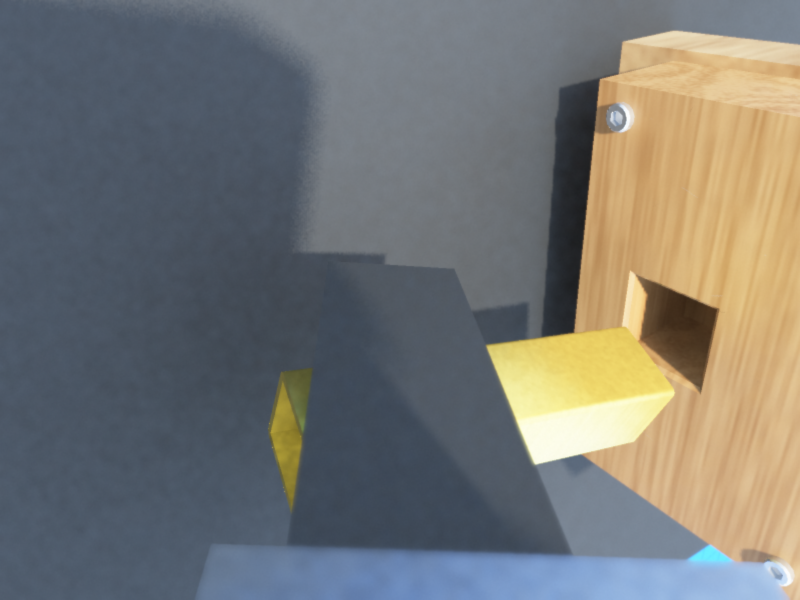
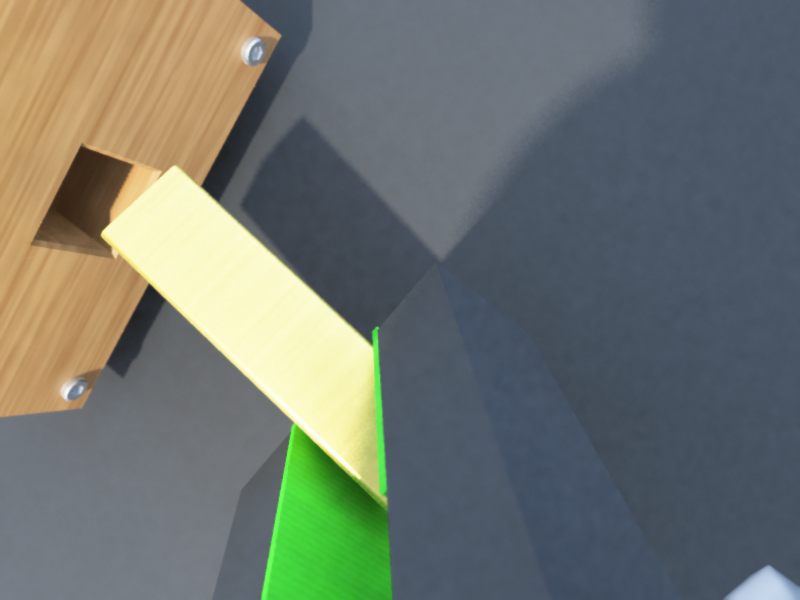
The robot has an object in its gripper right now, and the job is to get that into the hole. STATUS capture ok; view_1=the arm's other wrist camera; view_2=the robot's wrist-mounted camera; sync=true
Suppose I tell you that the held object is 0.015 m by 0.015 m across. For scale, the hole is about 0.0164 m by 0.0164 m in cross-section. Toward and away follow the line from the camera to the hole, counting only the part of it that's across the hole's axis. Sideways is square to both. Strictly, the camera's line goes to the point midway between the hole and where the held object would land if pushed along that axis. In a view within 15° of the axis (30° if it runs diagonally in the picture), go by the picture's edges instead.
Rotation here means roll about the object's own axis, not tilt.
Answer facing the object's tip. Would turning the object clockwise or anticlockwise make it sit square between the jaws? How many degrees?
clockwise, 25°
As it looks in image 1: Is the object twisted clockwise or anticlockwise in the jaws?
clockwise
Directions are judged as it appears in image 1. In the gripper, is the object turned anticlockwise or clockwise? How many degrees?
clockwise, 25°
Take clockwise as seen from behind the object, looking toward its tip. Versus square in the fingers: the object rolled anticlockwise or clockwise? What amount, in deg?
clockwise, 25°
